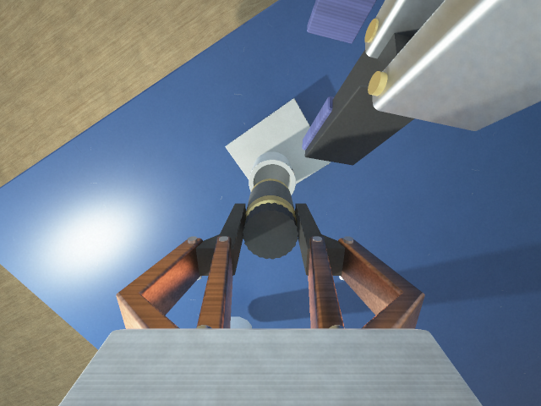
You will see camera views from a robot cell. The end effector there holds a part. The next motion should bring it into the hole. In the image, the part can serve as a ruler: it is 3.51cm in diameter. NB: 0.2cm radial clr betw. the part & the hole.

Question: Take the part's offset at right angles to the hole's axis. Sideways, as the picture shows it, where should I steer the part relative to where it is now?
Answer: Further right
